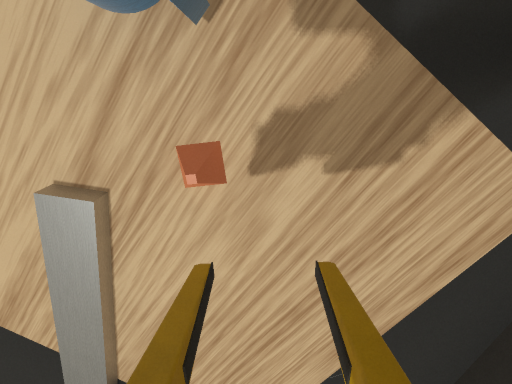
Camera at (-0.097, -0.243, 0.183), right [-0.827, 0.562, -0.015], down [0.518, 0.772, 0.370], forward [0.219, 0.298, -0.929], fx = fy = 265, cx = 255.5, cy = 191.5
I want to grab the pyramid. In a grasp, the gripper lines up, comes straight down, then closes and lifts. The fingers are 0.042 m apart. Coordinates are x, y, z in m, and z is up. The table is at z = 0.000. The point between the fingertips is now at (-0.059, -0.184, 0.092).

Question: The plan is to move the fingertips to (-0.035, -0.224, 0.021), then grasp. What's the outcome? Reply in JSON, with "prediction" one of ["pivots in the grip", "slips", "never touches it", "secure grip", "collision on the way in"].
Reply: {"prediction": "secure grip"}

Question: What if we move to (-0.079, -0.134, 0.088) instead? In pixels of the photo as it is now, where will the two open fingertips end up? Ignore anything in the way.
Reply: (311, 317) and (401, 316)
